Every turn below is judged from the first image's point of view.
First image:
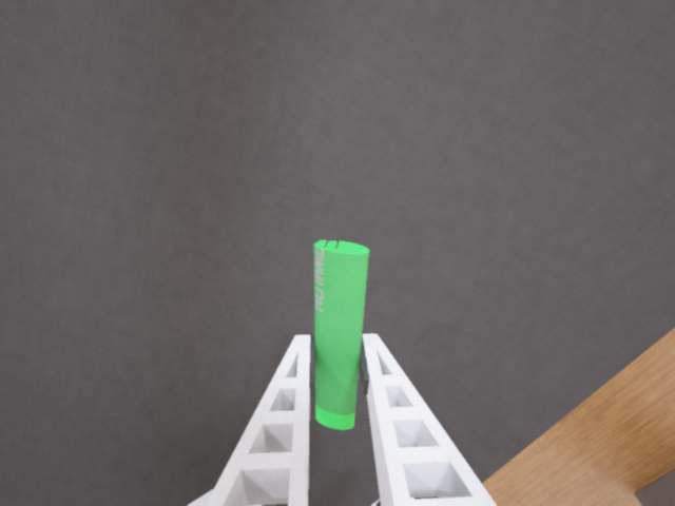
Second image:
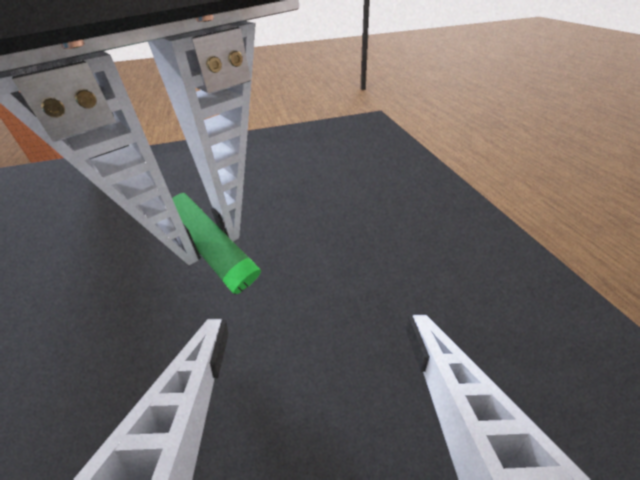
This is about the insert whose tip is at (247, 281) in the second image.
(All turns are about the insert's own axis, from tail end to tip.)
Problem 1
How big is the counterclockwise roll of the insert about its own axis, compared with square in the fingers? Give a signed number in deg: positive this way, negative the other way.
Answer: -16
